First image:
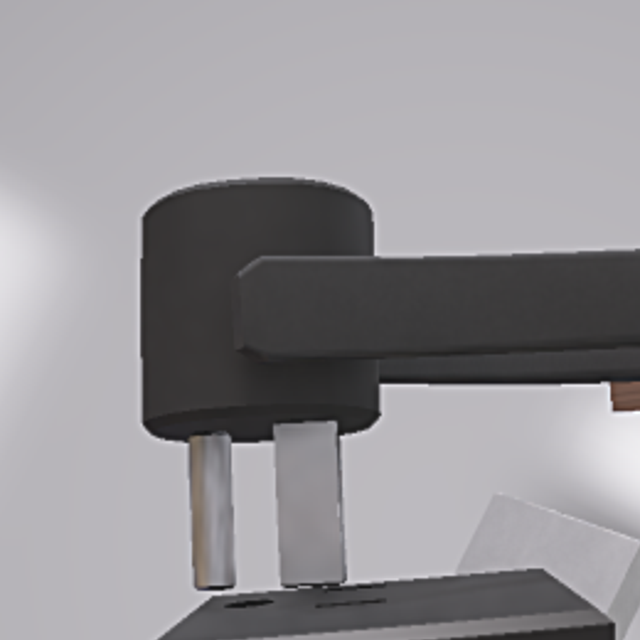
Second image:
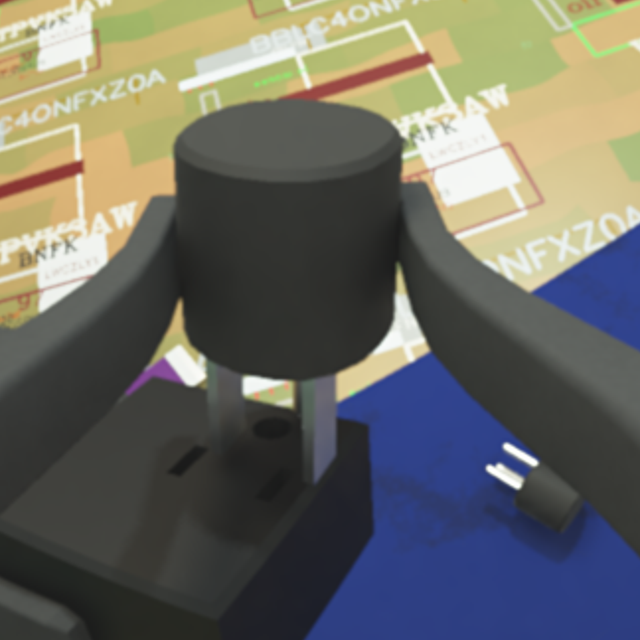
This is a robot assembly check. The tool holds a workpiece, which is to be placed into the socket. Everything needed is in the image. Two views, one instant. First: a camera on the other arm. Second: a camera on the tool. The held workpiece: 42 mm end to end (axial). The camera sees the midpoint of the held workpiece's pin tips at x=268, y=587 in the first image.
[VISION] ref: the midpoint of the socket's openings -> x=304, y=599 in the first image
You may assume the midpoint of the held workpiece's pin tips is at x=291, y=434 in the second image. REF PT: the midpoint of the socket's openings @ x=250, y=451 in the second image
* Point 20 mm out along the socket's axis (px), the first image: x=287, y=407
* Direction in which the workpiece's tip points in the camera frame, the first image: [0.05, 1.00, -0.02]
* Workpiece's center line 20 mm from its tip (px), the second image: x=289, y=303
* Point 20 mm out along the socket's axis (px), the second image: x=234, y=315
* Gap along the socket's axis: 1.1 mm
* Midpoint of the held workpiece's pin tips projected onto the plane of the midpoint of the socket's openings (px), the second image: x=291, y=440
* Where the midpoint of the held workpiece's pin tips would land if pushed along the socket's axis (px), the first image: x=269, y=597
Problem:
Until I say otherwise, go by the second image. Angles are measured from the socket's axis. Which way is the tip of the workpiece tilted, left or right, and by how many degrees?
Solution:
Left, 4 degrees
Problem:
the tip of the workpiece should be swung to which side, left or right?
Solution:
right
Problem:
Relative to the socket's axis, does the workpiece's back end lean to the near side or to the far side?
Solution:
Near side
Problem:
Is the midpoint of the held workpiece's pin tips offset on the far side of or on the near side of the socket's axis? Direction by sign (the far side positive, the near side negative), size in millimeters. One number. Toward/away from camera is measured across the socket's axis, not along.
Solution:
1.5
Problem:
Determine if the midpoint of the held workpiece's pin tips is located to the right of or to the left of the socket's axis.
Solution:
Right
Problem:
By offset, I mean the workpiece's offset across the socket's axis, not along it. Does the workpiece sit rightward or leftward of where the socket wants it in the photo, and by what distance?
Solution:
Rightward, 5.4 mm
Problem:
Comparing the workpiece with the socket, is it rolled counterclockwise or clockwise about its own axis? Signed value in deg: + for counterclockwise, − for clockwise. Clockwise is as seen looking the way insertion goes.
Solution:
1
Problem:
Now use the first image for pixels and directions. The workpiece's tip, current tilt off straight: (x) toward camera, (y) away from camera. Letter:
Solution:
x
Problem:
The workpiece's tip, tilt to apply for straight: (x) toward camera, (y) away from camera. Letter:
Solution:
y
